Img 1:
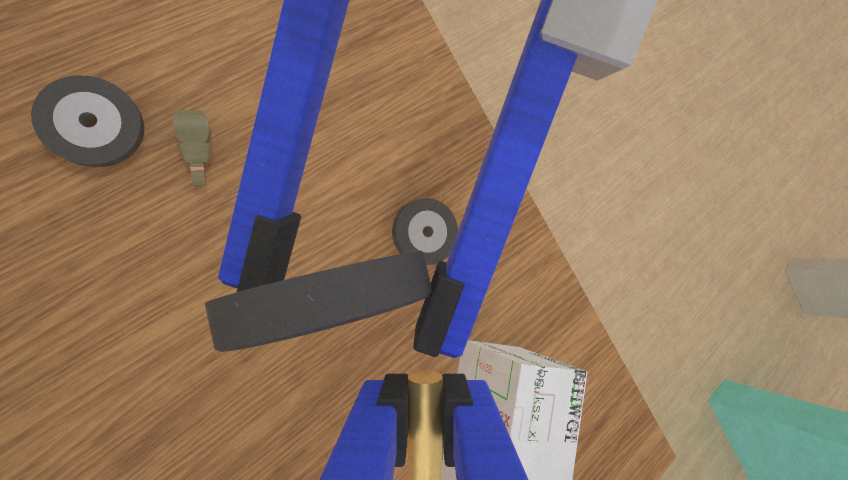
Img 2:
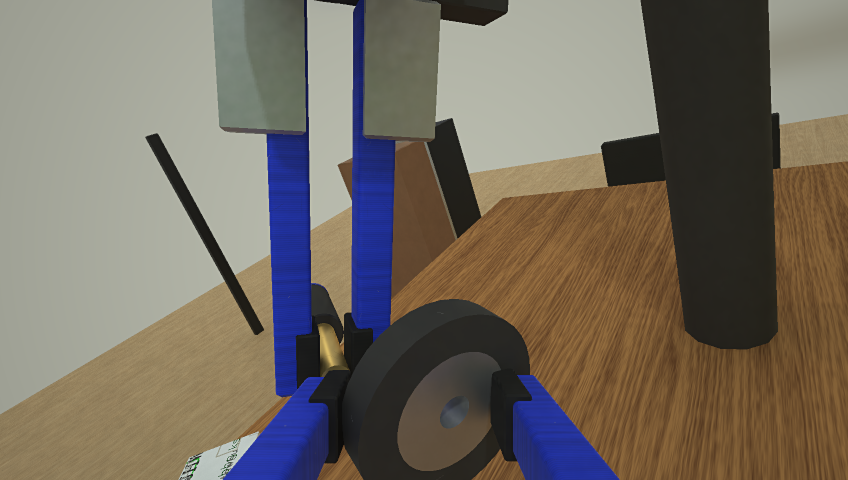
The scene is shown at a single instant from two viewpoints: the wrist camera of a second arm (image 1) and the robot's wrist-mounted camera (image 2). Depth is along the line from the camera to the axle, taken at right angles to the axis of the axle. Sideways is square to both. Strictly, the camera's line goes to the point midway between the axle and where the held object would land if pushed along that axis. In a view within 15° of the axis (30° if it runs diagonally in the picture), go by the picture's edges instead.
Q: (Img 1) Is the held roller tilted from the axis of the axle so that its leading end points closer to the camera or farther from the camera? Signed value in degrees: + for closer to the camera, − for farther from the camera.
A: 10
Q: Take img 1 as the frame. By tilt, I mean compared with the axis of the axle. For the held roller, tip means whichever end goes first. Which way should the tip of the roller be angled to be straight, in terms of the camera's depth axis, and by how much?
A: Away from the camera, 10°
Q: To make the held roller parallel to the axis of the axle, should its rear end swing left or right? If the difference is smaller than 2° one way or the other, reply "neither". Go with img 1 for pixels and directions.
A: Right
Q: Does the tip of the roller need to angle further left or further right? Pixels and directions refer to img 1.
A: Further left
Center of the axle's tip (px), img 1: x=425, y=376
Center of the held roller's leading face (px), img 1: x=331, y=319
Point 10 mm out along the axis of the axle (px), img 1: x=425, y=341
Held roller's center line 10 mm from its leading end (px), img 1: x=322, y=283
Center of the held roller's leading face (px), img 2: x=430, y=388
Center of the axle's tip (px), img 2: x=336, y=379
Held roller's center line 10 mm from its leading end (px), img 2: x=450, y=407
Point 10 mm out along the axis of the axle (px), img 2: x=340, y=394
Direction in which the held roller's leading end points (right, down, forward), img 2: [-0.54, -0.26, 0.80]
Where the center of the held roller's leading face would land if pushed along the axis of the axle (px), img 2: x=414, y=366
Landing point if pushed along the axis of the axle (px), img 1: x=332, y=378
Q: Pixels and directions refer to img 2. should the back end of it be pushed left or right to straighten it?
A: left
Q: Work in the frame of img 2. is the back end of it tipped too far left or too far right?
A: right
